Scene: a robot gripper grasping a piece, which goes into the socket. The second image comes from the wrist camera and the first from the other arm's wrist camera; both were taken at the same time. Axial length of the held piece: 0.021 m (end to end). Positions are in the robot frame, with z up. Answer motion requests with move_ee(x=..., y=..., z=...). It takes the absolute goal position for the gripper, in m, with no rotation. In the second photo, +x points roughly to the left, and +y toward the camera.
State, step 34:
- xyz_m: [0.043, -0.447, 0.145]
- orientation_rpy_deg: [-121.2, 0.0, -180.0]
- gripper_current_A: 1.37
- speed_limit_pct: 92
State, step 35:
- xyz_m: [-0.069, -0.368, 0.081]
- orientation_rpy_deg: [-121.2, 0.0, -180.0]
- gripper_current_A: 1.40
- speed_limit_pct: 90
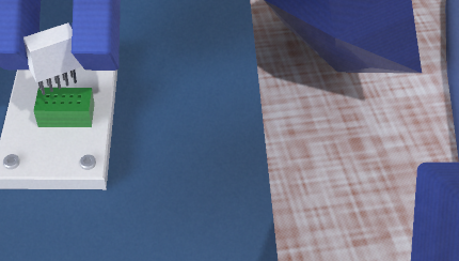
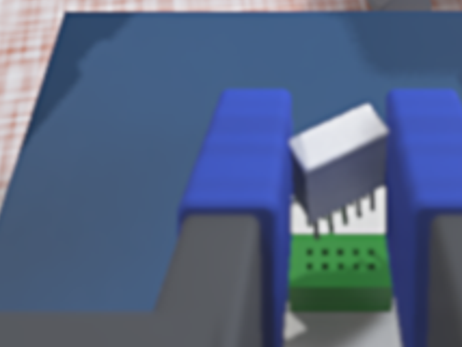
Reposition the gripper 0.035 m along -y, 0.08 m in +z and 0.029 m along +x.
move_ee(x=-0.040, y=-0.403, z=0.161)
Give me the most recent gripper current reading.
1.40 A
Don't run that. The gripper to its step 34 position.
move_ee(x=0.043, y=-0.447, z=0.145)
